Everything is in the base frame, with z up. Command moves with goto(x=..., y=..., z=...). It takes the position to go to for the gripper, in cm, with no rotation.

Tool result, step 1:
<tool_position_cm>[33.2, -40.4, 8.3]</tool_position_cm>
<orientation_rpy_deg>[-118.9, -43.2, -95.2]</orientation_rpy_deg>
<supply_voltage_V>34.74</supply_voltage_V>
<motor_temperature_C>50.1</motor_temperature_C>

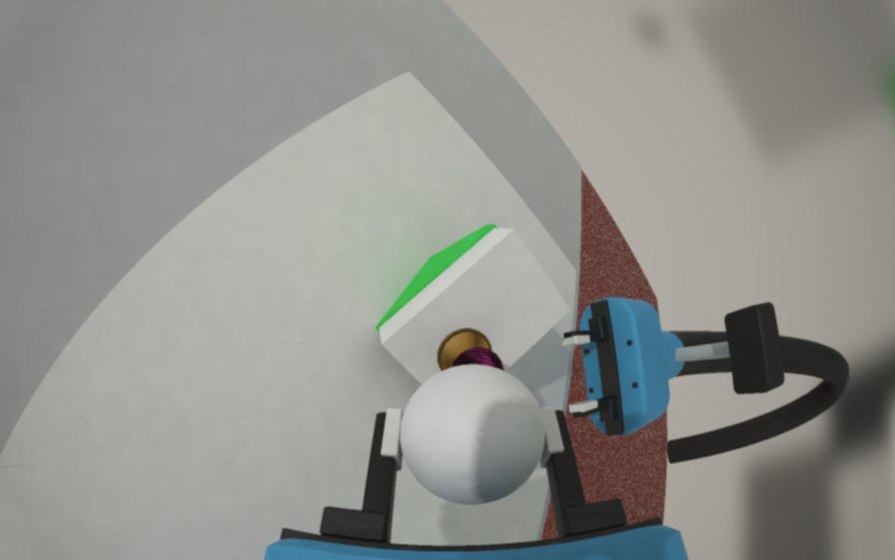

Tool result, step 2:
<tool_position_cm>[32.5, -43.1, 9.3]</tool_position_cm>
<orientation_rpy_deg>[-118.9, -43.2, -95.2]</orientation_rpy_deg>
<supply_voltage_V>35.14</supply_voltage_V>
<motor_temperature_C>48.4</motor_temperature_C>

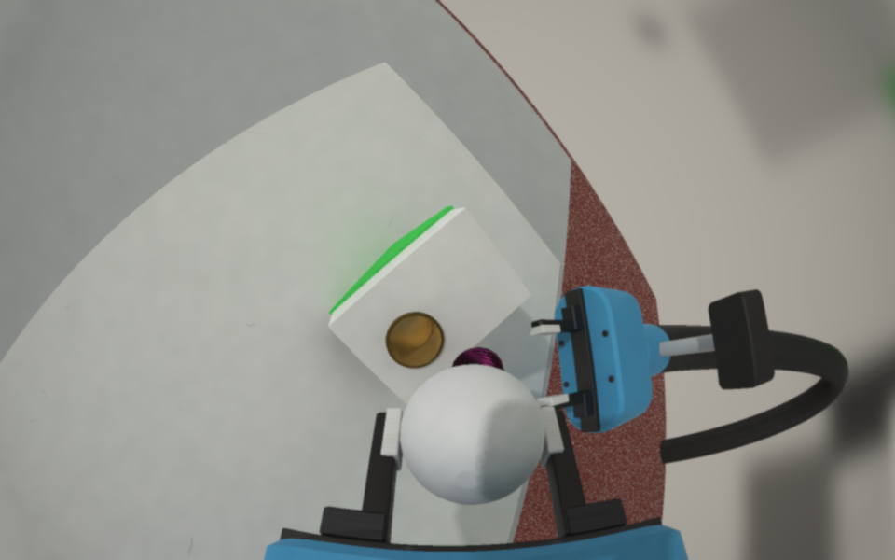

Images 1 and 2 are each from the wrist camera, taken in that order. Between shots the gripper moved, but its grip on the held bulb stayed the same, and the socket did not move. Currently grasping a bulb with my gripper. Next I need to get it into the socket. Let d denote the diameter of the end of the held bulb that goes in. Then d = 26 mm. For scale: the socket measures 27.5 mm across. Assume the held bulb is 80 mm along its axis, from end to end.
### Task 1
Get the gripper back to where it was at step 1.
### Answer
goto(x=33.2, y=-40.4, z=8.3)
